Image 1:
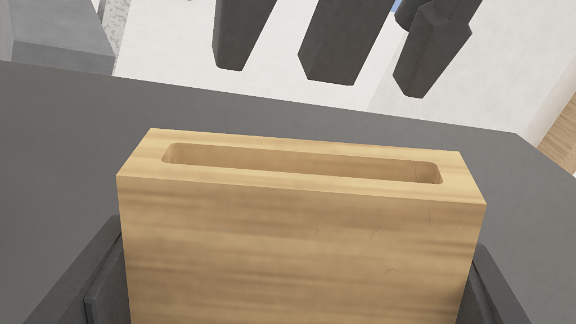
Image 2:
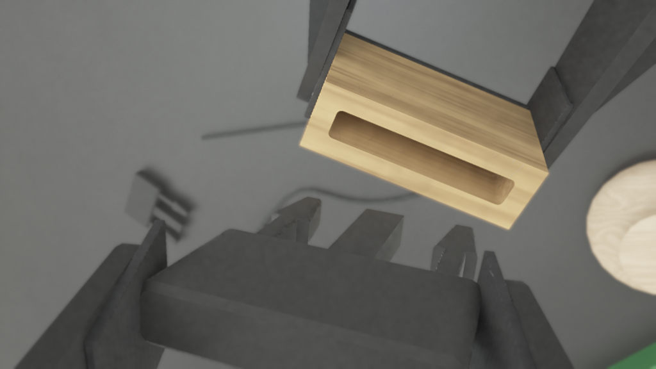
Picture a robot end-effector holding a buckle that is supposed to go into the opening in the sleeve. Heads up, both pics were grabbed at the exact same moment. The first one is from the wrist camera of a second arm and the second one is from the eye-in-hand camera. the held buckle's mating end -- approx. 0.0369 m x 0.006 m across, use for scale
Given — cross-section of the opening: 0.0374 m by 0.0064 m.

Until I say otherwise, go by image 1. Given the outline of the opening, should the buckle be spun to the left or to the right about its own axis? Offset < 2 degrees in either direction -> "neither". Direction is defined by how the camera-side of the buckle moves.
left
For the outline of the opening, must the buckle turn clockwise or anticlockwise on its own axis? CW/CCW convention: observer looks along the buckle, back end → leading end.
clockwise
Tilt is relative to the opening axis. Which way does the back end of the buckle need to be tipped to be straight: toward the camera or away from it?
The back end needs to be tipped away from the camera.
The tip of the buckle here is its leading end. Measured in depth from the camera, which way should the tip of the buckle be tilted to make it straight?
Toward the camera
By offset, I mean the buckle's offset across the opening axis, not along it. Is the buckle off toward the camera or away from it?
away
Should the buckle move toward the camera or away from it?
toward
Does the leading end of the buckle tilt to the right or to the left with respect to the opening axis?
left
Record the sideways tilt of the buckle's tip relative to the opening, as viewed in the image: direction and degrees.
Left, 16°
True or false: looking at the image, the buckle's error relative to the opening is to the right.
True
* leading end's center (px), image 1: (323, 72)
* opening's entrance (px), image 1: (301, 162)
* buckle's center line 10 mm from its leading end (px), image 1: (350, 12)
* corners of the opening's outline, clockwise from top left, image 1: (171, 142), (435, 162), (444, 184), (158, 162)
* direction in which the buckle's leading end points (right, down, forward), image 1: [-0.32, 0.71, 0.63]
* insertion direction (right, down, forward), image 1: [-0.06, 0.89, 0.46]
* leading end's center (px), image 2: (384, 225)
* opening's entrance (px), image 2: (421, 159)
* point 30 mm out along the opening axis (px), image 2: (418, 257)
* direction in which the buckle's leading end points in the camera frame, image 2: [0.32, -0.23, 0.92]
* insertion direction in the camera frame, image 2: [0.15, -0.54, 0.83]
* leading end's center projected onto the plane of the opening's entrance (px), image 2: (387, 199)
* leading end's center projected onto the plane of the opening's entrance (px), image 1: (318, 129)
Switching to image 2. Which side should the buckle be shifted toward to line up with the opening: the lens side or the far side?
the lens side
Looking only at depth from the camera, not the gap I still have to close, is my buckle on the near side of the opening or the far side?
It's on the far side.
